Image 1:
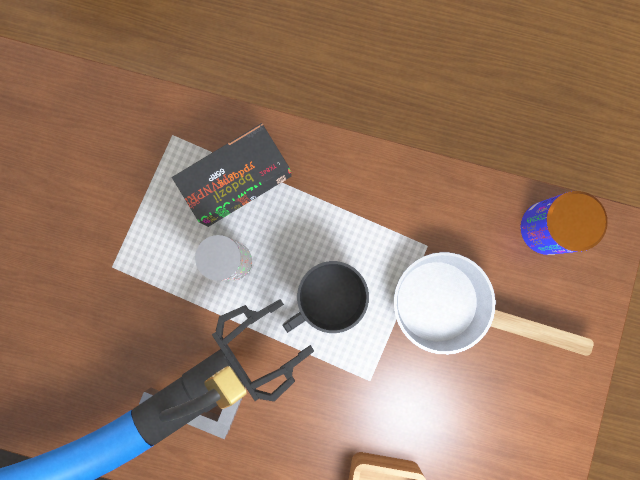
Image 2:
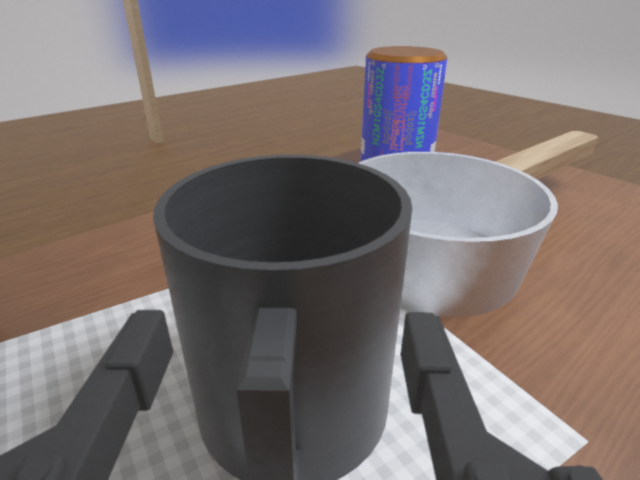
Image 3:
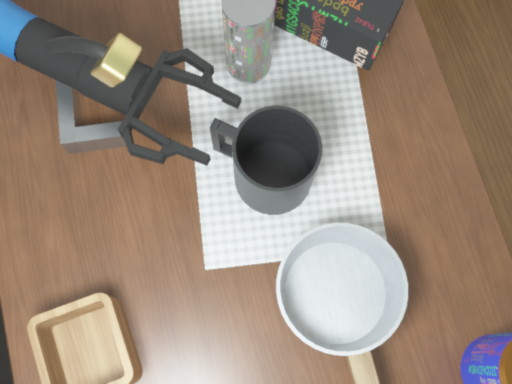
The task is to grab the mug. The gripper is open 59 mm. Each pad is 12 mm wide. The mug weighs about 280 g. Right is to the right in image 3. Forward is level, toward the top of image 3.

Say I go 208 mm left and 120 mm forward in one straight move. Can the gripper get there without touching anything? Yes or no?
Yes
